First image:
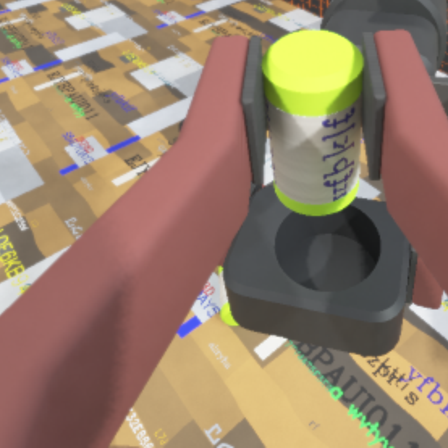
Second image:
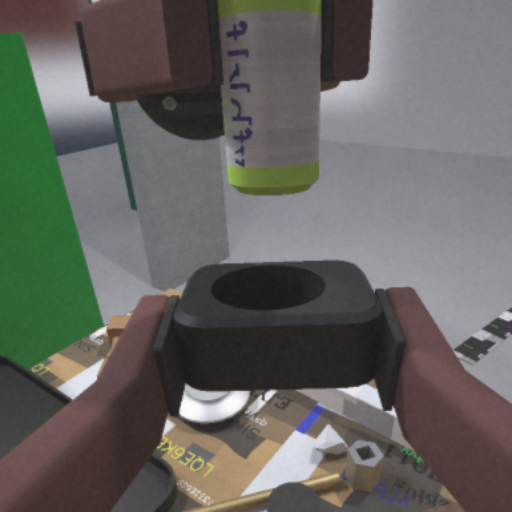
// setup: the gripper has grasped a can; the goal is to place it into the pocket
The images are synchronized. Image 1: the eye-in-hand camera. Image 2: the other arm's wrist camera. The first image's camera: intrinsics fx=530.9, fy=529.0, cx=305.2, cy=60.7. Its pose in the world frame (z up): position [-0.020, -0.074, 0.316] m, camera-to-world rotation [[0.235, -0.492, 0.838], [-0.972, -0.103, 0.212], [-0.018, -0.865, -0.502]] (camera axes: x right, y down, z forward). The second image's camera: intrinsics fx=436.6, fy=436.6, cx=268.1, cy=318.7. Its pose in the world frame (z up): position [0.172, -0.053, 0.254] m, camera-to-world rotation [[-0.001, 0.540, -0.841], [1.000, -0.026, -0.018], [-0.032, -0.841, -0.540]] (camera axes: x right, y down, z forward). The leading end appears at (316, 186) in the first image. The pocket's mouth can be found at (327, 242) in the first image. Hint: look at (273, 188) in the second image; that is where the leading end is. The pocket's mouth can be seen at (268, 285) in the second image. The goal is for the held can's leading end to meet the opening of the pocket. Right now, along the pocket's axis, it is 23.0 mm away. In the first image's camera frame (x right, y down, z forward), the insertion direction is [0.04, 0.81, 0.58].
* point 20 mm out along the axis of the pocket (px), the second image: (264, 203)
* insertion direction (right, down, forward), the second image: [0.04, 0.89, 0.46]
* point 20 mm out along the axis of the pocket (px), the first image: (326, 192)
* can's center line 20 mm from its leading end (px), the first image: (314, 125)
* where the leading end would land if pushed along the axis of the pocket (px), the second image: (276, 282)
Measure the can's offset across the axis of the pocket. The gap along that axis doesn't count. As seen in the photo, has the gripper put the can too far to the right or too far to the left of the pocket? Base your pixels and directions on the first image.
It has put it too far to the left.
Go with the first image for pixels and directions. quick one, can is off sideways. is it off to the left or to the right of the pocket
to the left
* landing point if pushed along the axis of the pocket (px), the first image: (318, 244)
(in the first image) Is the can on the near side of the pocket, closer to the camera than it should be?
Yes
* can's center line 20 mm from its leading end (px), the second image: (270, 88)
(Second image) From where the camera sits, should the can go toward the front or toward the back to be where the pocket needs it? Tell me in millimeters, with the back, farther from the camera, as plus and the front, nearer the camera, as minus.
-1.3 mm
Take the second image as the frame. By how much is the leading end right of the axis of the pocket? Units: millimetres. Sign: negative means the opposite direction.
2.2
